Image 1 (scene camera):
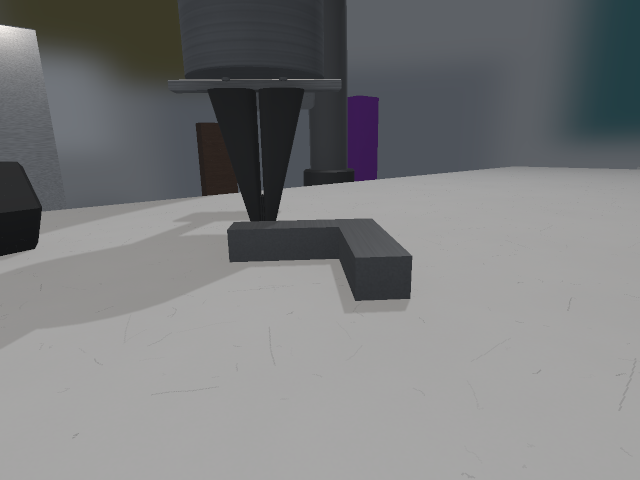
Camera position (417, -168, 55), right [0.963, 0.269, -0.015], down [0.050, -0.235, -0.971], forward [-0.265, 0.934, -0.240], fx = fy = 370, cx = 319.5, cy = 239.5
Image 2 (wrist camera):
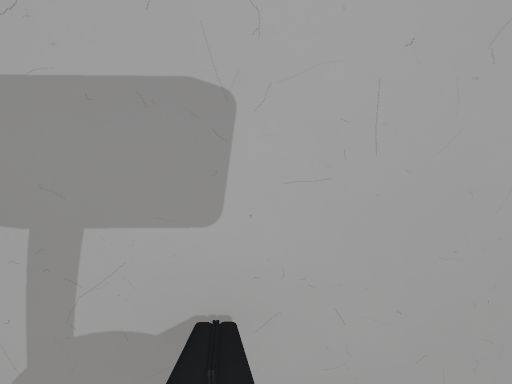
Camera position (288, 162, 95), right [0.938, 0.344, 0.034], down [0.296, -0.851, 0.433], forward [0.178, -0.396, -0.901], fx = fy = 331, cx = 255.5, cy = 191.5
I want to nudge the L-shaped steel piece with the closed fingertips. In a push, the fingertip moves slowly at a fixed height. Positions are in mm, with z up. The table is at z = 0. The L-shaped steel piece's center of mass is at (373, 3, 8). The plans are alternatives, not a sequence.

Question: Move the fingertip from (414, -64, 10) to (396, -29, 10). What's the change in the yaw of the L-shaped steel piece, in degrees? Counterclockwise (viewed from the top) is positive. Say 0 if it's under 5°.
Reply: 0

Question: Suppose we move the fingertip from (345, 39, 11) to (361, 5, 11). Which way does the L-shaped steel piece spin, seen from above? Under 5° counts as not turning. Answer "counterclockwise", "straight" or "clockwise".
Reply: counterclockwise

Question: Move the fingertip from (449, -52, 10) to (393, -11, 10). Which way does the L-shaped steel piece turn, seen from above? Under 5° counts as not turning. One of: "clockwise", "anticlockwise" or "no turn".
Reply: clockwise

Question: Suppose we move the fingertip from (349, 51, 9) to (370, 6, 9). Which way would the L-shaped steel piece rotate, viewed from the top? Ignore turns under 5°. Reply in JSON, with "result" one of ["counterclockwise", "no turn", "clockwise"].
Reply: {"result": "no turn"}

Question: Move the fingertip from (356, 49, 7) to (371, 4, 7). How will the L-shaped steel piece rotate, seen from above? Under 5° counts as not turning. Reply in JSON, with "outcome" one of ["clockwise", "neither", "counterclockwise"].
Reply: {"outcome": "neither"}

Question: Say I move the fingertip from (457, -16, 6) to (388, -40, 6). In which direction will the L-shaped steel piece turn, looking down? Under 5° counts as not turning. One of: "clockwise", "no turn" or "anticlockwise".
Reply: clockwise

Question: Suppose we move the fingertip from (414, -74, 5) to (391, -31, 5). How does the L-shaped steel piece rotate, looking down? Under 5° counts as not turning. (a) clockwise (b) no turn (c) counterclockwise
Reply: b

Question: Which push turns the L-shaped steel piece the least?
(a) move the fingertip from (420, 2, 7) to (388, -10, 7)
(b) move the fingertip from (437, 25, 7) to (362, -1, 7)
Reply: (b)

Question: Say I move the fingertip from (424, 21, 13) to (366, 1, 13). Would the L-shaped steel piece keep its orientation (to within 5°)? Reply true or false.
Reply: true

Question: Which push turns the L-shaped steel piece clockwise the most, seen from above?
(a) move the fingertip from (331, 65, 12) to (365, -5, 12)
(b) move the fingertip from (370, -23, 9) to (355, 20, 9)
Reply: (b)
